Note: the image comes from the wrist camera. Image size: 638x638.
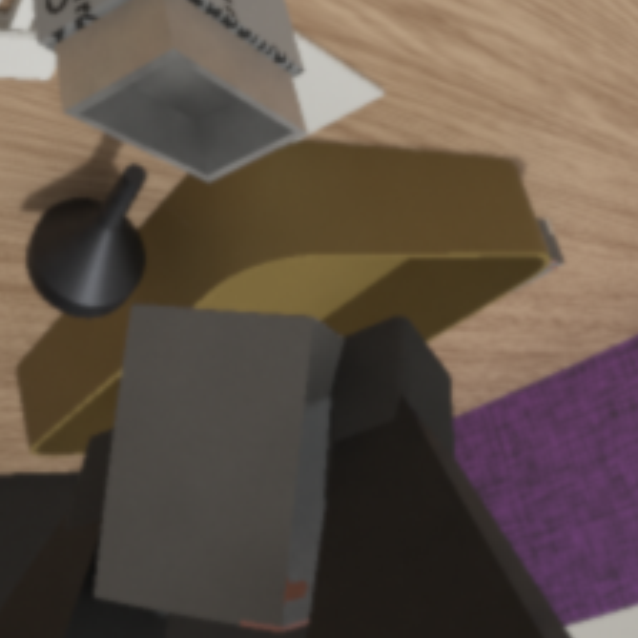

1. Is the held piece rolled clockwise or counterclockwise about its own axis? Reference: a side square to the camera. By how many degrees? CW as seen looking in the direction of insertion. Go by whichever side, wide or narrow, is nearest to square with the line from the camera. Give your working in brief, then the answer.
Across its leading end, its midline runs from (196, 334) to (358, 345)
Square to the camera, that would run from (189, 329) to (360, 350)
So it's rolled about 20° counterclockwise
So: 20 degrees counterclockwise
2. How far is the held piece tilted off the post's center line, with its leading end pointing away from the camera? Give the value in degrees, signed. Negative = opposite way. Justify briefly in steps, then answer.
If it were straight, the held piece would be seen about 74° from end-on
It's seen about 82° from end-on
Its back end leans 82 - 74 = 8° away from the camera, so its leading end points towards the camera
So: -8
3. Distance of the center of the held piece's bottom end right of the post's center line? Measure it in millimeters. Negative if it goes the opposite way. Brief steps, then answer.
Leading end at (275, 340), post at (193, 123)
Gap along the axis ≈ 30.3 mm
Pushed straight on, it lands at (223, 133)
Its miss has a component of 27.7 px right
Scale that way ≈ 7.33 px/mm
Offset = 27.7 / 7.33 = 3.8 mm
So: +3.8
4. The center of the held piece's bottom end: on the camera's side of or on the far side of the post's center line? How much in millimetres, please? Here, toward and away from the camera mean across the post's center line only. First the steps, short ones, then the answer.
Leading end at (275, 340), post at (193, 123)
Gap along the axis ≈ 30.3 mm
Pushed straight on, it lands at (223, 133)
Its miss has a component of 16.6 px away from the camera
Scale that way ≈ 3.53 px/mm
Offset = 16.6 / 3.53 = 4.7 mm
So: 4.7 mm to the far side
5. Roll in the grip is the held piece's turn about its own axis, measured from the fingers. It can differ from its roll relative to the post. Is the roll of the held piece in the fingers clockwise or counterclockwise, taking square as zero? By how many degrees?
13 degrees clockwise
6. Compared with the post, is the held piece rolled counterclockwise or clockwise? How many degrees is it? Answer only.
12 degrees clockwise
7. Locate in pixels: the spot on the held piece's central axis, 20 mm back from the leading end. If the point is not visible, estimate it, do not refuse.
(257, 497)
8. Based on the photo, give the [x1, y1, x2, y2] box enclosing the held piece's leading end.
[132, 302, 391, 368]
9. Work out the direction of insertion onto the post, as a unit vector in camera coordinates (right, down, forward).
[-0.28, -0.86, 0.43]
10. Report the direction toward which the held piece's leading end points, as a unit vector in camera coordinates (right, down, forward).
[0.09, -0.93, 0.36]
